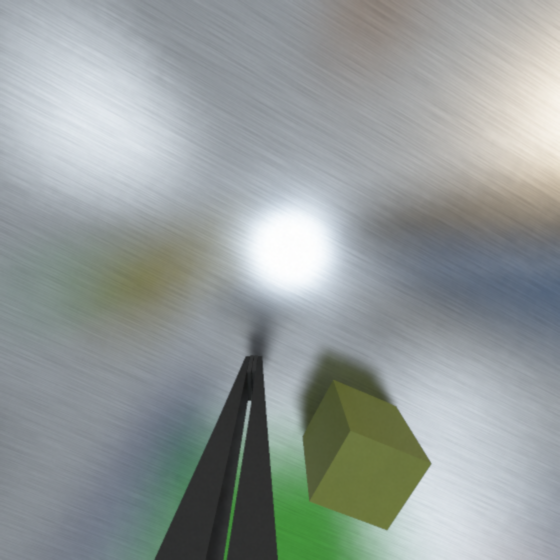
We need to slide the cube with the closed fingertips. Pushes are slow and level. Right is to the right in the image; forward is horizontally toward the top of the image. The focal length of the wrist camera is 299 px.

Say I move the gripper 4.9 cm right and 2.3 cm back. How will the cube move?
It slides, and turns clockwise by about 15° (seen from above).

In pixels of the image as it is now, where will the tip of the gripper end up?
(342, 404)

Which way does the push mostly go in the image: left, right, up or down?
right

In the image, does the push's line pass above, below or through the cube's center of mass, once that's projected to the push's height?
Above it
